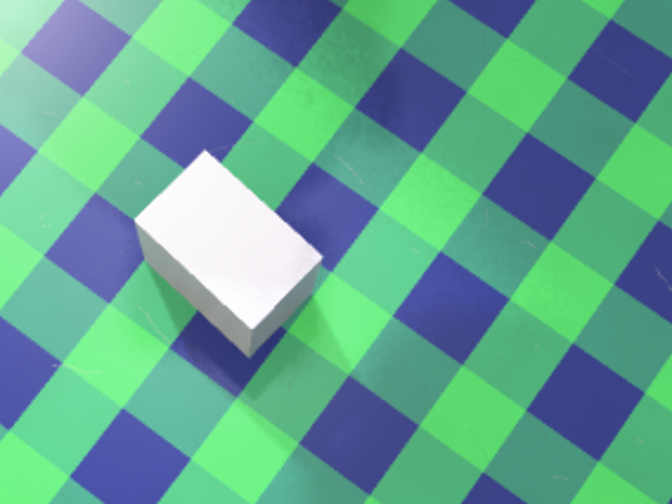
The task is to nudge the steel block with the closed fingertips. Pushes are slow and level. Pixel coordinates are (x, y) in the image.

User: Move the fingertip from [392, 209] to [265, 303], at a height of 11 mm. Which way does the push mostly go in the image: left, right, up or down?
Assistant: left

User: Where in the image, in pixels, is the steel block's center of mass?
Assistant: [228, 258]

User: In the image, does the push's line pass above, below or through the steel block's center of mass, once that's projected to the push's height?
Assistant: Below it

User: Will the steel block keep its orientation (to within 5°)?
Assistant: No.
